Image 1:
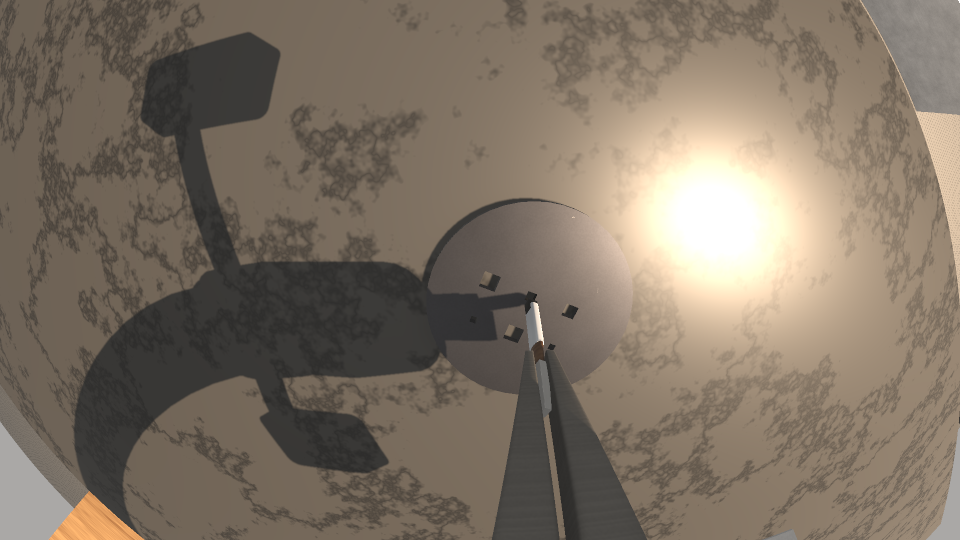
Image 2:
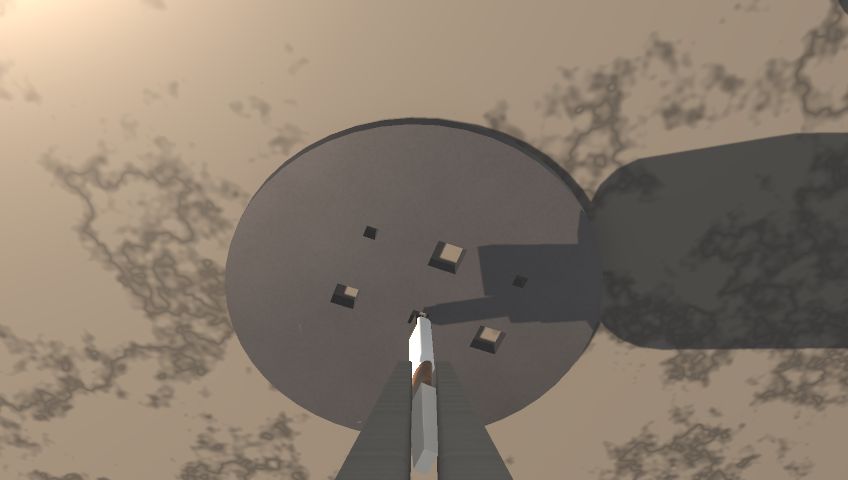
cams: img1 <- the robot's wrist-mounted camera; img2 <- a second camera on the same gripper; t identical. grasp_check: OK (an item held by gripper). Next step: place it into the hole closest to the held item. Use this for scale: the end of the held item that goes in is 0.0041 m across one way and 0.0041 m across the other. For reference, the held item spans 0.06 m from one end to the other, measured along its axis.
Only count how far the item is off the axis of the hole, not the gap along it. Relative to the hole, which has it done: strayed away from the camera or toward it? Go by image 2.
toward

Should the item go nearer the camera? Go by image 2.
No

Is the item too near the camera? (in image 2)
Yes

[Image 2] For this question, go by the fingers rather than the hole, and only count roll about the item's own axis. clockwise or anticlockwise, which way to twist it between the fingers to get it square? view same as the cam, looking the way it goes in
anticlockwise

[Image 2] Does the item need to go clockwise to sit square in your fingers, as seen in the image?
No

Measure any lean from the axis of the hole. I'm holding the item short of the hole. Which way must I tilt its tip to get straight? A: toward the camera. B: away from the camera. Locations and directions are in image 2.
A

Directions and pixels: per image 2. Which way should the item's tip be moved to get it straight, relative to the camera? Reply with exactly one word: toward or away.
toward
